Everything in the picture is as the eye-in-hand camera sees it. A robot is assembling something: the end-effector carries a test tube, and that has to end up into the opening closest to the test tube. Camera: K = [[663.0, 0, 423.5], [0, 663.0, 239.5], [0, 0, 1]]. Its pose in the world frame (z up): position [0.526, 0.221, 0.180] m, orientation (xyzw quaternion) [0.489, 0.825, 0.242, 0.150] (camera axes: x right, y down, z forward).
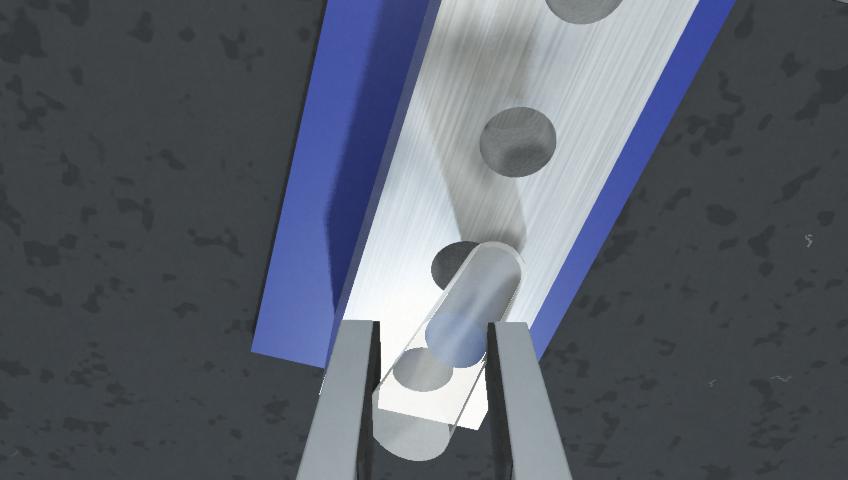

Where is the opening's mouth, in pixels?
[464, 269]
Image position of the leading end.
[497, 267]
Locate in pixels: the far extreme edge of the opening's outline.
[468, 296]
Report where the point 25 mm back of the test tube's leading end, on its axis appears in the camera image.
[465, 322]
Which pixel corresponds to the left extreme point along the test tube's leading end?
[470, 266]
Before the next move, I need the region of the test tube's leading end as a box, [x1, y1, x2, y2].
[470, 242, 524, 292]
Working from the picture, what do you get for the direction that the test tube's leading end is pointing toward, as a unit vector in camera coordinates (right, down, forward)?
[0.34, -0.39, 0.86]
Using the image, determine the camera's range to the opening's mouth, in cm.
15.4 cm
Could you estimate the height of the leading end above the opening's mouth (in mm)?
2.4
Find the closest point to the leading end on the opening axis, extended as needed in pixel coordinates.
[465, 275]
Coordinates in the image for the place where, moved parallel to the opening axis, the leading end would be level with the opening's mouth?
[496, 261]
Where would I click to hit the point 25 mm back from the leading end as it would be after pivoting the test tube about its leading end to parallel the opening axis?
[507, 342]
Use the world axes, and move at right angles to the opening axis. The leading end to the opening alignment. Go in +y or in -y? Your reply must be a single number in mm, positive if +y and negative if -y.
-5.2
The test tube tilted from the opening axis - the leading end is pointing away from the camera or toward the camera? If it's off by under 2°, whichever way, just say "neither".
Away
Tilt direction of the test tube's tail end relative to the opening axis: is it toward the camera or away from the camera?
Toward
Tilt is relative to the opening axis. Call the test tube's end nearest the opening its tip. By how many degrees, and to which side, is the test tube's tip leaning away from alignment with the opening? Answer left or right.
18 degrees, right
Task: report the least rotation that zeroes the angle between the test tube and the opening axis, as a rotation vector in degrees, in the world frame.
[-21, -2, 0]
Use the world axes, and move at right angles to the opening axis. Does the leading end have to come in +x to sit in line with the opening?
Yes
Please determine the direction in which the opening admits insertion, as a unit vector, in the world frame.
[0.00, 0.00, -1.00]
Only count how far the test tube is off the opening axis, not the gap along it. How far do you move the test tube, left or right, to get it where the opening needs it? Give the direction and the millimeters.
7.4 mm left
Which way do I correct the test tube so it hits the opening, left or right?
left
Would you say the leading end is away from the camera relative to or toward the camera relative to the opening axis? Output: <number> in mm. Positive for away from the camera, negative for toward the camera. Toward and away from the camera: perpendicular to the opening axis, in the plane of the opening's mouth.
-1.3
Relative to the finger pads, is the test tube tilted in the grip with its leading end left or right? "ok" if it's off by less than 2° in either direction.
Right
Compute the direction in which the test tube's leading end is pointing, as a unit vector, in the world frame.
[-0.04, 0.36, -0.93]
